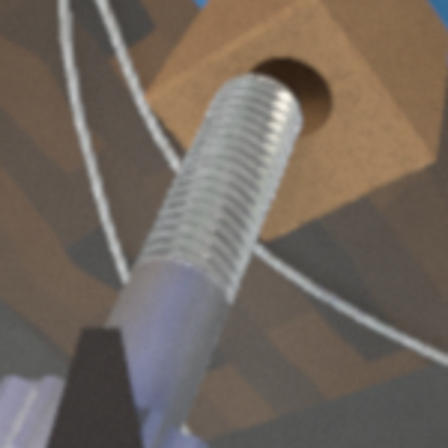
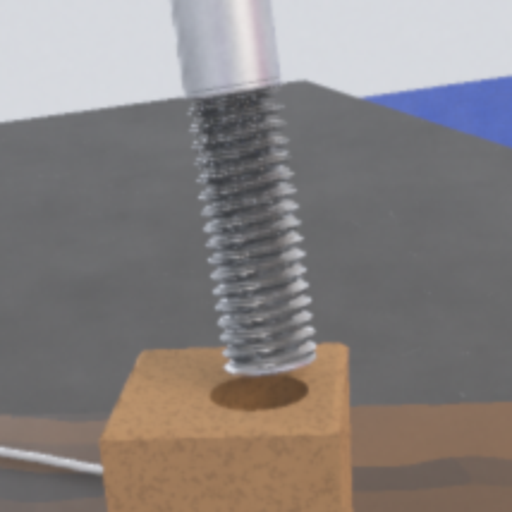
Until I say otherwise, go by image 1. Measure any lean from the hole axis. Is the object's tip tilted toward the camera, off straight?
Yes.

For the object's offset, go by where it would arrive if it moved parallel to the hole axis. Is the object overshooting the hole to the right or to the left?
left

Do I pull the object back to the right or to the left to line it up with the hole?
right

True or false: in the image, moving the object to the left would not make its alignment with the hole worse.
False

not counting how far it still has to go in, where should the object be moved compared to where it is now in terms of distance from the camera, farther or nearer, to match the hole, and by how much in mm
nearer, 2 mm

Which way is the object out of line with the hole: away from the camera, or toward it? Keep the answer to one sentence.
It is out of line away from the camera.
